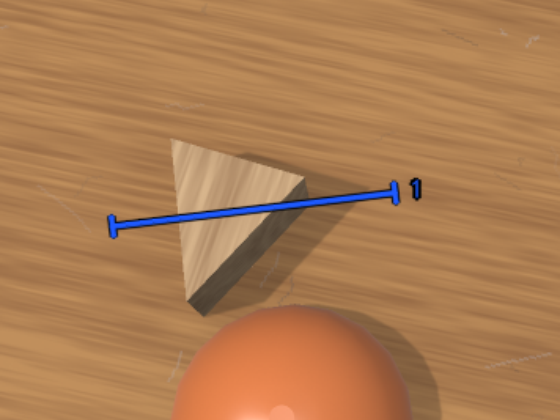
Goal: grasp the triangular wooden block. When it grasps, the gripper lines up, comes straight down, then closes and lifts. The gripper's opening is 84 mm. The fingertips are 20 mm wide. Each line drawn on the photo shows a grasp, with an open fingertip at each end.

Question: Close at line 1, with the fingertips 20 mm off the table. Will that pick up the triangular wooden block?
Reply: Yes
